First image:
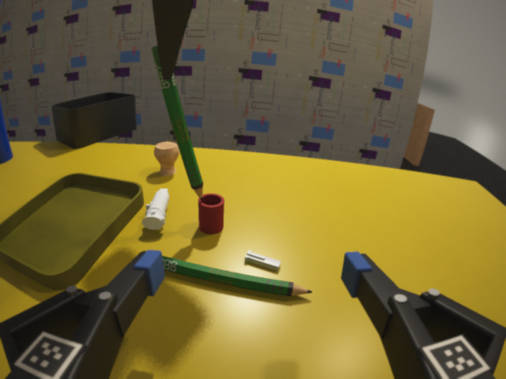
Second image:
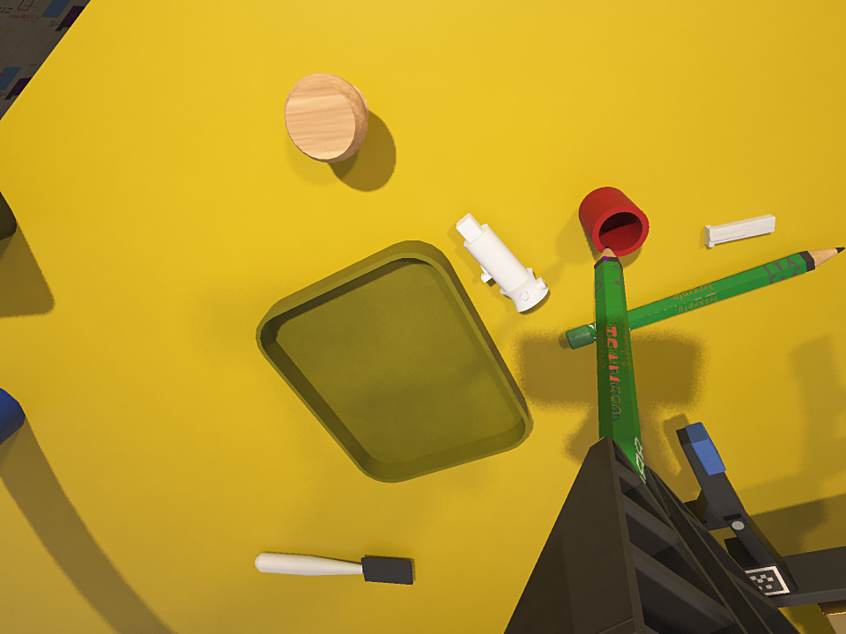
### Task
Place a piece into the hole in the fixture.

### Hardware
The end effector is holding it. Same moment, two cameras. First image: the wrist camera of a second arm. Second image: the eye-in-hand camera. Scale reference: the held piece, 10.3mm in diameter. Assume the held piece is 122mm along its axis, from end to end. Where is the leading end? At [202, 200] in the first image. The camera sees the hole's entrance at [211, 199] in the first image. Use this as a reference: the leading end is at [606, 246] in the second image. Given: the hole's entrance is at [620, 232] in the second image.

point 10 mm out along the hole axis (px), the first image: [211, 189]
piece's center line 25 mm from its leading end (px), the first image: [193, 173]
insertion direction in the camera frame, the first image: [-0.09, 0.87, 0.48]
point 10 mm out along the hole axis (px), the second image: [628, 241]
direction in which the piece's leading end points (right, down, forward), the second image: [0.26, -0.65, 0.71]
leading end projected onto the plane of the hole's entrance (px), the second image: [606, 246]
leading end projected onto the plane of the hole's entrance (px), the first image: [202, 200]
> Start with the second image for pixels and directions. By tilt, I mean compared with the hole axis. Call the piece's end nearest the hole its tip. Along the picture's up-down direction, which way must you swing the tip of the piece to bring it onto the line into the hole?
Downward
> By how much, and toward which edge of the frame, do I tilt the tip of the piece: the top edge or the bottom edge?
11° toward the bottom edge
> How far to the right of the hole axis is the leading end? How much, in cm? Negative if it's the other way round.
-0.40
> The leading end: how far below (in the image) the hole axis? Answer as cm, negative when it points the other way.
0.64
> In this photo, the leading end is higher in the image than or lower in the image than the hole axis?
lower
